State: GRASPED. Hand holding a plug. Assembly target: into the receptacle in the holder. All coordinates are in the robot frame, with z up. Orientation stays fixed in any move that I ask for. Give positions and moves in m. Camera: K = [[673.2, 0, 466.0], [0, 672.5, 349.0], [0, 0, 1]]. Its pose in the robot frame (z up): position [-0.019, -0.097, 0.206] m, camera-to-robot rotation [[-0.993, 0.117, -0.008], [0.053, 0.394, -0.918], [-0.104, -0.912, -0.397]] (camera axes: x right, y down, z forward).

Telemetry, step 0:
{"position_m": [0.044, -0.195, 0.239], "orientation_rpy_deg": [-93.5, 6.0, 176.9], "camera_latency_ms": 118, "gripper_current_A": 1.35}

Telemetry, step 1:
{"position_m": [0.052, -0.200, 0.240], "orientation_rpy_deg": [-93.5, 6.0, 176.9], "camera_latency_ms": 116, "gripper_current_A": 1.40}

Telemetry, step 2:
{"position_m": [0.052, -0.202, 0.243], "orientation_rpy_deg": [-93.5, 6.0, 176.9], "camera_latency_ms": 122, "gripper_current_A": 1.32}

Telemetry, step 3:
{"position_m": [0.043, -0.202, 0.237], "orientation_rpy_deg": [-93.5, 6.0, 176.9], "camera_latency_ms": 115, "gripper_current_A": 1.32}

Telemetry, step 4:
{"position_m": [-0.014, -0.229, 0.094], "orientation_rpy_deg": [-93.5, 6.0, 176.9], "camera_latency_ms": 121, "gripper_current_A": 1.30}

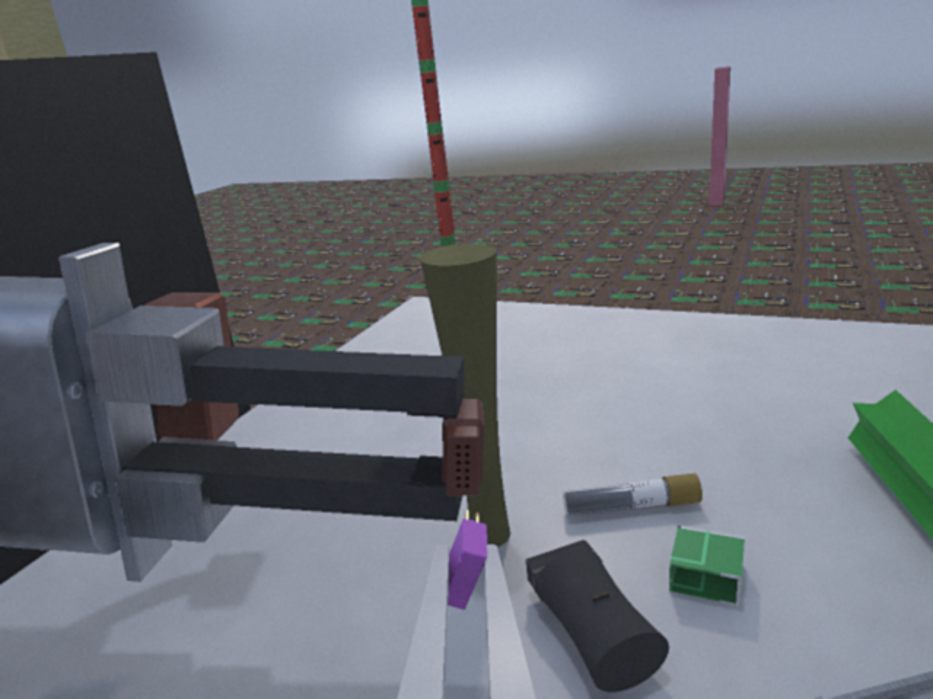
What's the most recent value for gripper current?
1.30 A

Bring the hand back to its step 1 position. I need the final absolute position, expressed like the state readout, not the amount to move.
[0.052, -0.200, 0.240]
